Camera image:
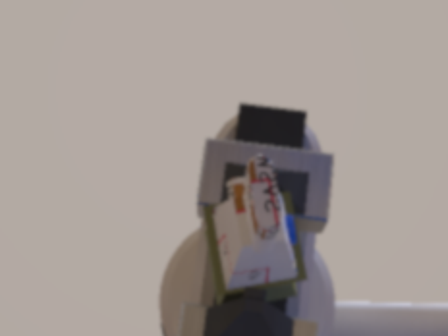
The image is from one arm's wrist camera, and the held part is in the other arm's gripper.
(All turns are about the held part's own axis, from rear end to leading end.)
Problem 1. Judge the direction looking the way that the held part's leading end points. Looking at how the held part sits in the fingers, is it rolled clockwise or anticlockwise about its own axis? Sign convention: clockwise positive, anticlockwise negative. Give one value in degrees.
17

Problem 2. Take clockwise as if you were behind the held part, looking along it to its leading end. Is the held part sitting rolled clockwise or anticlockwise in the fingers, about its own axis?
clockwise

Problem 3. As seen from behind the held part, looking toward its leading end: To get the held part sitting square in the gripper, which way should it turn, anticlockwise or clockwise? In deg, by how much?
anticlockwise, 17°
